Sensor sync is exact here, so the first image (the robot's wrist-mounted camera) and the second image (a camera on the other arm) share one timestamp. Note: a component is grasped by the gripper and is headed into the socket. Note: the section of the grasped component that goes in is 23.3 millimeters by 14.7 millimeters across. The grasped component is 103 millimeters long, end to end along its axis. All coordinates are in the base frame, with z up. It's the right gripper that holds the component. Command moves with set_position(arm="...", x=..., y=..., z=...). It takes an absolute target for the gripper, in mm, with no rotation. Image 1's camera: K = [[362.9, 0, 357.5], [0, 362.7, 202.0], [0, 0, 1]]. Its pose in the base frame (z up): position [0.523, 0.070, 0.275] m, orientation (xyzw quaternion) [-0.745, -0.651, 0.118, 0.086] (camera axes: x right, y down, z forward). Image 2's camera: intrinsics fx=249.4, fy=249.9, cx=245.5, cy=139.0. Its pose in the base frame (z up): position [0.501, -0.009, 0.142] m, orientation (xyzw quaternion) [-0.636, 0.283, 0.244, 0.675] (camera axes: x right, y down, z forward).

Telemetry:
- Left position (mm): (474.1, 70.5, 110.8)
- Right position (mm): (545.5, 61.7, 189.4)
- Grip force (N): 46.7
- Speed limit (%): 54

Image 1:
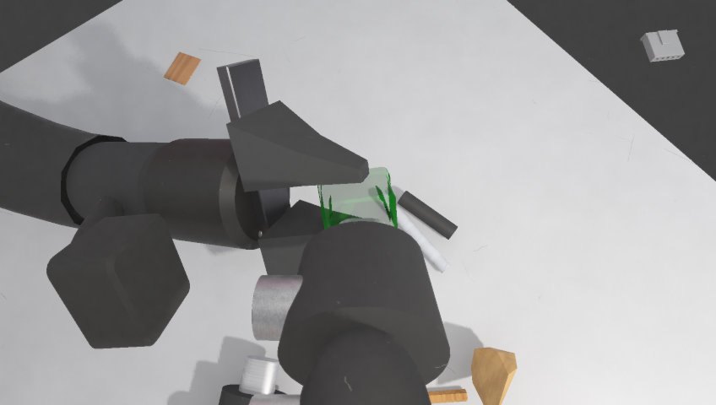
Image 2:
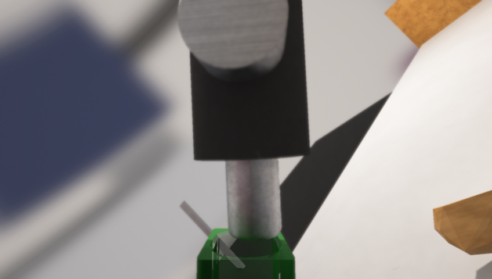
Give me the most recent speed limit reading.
54%
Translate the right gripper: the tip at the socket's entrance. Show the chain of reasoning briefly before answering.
Now at (545.5, 61.7, 189.4)
Move by (-4.8, 0.0, -0.8)
x: 545.5 - 4.8 = 540.7
y: 61.7 + 0.0 = 61.7
z: 189.4 - 0.8 = 188.6
Answer: set_position(arm="right", x=540.7, y=61.7, z=188.6)
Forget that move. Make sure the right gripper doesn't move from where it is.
set_position(arm="right", x=545.5, y=61.7, z=189.4)
